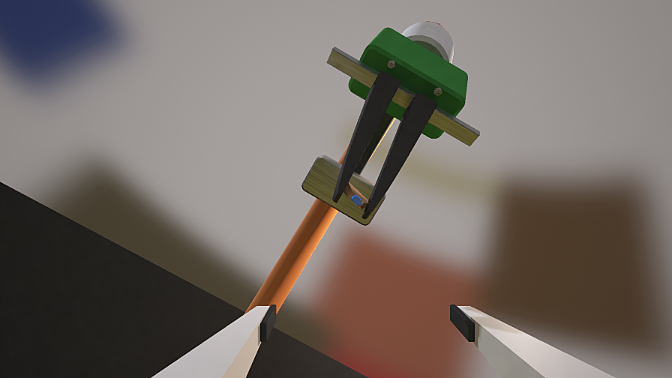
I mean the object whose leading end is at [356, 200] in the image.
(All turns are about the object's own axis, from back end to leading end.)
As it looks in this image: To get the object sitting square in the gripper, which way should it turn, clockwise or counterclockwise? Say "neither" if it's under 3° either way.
Counterclockwise
